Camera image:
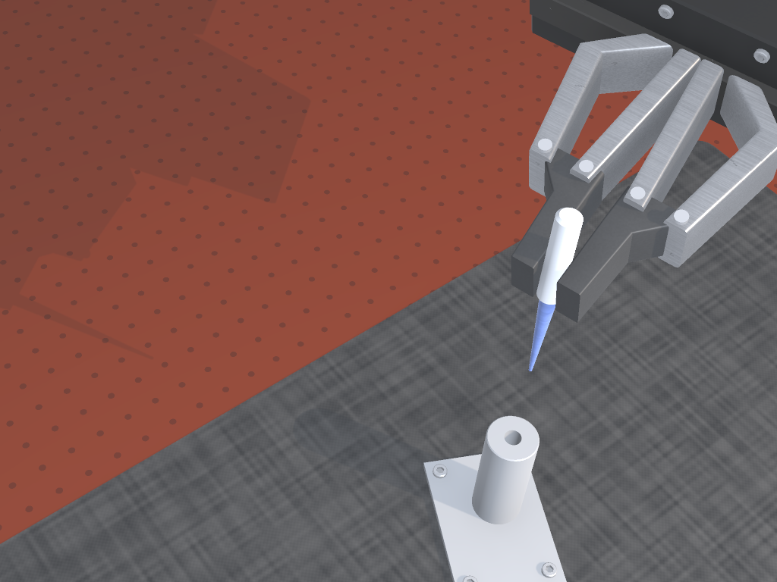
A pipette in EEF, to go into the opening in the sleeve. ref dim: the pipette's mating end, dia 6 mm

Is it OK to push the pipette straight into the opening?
Yes. It's lined up and straight, so slide it straight in.
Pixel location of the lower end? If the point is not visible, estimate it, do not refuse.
(530, 369)
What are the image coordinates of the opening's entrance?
(512, 437)
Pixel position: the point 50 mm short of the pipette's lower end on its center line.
(554, 275)
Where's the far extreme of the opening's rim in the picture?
(514, 430)
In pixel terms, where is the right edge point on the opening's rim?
(521, 439)
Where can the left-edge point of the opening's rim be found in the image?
(504, 435)
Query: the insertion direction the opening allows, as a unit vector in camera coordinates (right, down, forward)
[-0.06, 0.63, 0.77]
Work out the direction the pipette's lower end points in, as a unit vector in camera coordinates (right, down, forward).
[-0.06, 0.63, 0.77]
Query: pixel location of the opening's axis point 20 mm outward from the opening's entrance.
(520, 407)
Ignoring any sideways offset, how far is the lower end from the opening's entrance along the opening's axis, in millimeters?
43.0 mm
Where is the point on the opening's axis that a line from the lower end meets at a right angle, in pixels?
(530, 369)
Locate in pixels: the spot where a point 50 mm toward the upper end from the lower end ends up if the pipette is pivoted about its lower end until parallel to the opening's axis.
(554, 275)
